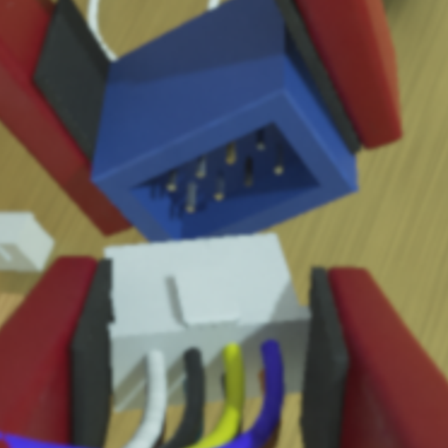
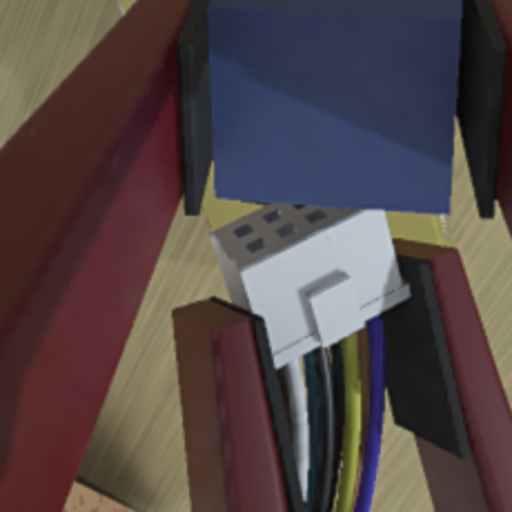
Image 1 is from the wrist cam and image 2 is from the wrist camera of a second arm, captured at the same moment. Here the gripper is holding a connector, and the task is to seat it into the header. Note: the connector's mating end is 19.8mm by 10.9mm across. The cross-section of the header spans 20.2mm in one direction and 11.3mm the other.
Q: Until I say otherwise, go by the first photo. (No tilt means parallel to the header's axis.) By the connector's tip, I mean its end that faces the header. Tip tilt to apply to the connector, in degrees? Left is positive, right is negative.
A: -11°

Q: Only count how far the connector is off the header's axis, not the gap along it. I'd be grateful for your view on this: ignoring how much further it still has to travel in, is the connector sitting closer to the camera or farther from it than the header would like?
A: farther

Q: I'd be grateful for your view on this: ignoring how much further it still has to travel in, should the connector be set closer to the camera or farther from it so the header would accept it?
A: closer

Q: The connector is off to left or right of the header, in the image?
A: Left

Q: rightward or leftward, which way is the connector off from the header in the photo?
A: leftward

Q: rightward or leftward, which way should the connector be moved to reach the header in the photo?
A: rightward

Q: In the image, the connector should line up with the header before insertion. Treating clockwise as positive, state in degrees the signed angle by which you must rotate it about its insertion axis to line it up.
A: -34°

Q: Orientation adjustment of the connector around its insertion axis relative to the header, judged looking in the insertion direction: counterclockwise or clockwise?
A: counterclockwise

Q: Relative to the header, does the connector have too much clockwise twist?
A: Yes.

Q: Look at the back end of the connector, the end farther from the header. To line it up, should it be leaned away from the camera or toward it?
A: Away
